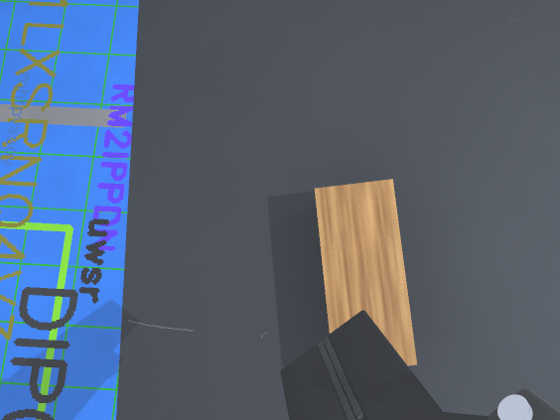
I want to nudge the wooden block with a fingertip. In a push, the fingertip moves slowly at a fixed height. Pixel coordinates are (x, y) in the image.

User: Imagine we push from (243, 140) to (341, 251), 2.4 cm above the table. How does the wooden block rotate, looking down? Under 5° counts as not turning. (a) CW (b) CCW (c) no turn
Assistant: a
